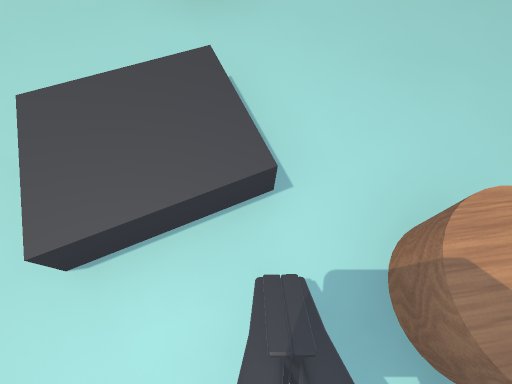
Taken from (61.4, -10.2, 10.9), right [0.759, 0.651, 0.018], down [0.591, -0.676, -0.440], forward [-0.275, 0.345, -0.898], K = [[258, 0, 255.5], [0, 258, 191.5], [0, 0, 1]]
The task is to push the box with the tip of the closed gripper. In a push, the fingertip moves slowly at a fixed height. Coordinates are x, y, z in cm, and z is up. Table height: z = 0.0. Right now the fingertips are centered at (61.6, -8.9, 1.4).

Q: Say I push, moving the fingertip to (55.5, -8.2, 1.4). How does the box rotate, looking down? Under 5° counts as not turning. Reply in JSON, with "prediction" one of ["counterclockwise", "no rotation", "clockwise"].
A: {"prediction": "no rotation"}

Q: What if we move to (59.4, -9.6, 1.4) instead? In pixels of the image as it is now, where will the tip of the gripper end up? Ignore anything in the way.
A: (218, 264)

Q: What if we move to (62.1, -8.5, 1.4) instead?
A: (298, 290)

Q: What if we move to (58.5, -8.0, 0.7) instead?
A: (232, 222)

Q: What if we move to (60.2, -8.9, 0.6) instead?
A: (250, 267)

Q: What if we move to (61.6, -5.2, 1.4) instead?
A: (337, 213)
